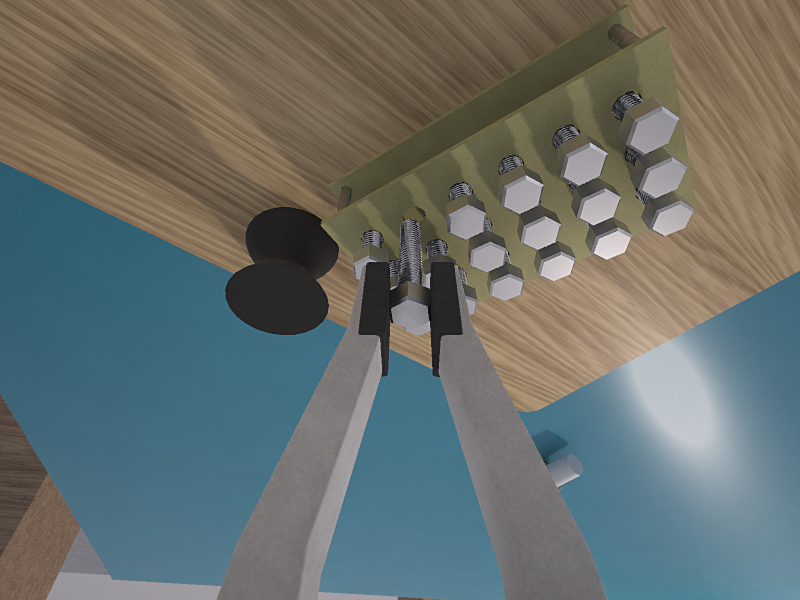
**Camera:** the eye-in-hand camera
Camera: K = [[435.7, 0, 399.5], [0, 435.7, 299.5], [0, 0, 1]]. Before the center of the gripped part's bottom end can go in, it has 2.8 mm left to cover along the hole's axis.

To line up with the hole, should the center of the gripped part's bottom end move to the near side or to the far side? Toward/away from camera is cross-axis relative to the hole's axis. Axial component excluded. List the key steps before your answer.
Tip at (410, 227), hole at (414, 217)
Gap along the axis ≈ 2.8 mm
Pushed straight in, it lands at (410, 223)
Its miss has a component of 5.7 px to the far side
Scale that way ≈ 2.18 px/mm
Offset = 5.7 / 2.18 = 2.6 mm
Answer: near side
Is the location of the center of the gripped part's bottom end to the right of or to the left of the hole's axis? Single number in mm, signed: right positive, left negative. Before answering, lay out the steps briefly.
Tip at (410, 227), hole at (414, 217)
Gap along the axis ≈ 2.8 mm
Pushed straight in, it lands at (410, 223)
Its miss has a component of 4.5 px left
Scale that way ≈ 2.6 px/mm
Offset = 4.5 / 2.6 = 1.7 mm
Answer: -1.7
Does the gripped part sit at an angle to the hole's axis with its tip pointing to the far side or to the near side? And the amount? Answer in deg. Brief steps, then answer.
If it were straight, the gripped part would be seen about 35° from end-on
It's seen about 33° from end-on
Its rear end leans 35 - 33 = 2° to the near side, so its tip points to the far side
Answer: far side, 2 degrees
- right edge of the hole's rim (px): (426, 216)
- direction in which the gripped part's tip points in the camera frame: [0.02, -0.67, 0.74]
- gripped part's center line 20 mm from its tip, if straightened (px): (412, 260)
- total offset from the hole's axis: 3.1 mm
